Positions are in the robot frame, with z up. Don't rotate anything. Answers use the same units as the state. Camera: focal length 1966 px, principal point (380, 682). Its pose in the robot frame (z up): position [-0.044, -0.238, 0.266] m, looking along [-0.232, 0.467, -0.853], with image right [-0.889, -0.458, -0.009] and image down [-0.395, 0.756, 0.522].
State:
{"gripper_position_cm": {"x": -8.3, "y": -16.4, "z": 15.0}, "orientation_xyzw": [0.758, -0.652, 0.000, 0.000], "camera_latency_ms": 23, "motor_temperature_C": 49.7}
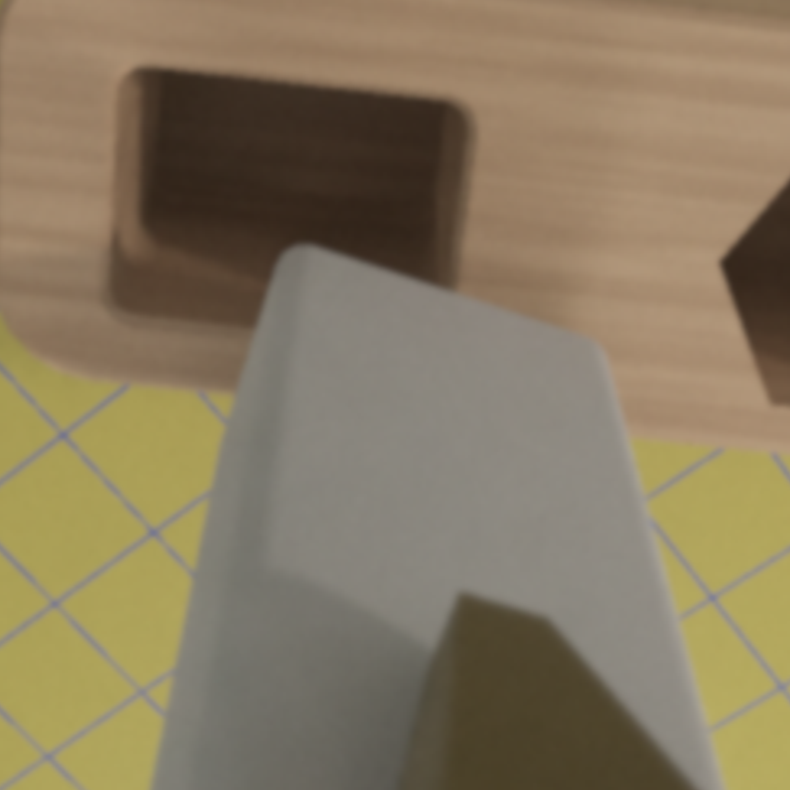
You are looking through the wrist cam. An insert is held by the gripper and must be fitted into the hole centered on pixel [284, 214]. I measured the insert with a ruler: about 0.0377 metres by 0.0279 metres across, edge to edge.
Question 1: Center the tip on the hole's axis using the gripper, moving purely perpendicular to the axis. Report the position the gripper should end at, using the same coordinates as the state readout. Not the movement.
{"x": -6.2, "y": -17.4, "z": 15.0}
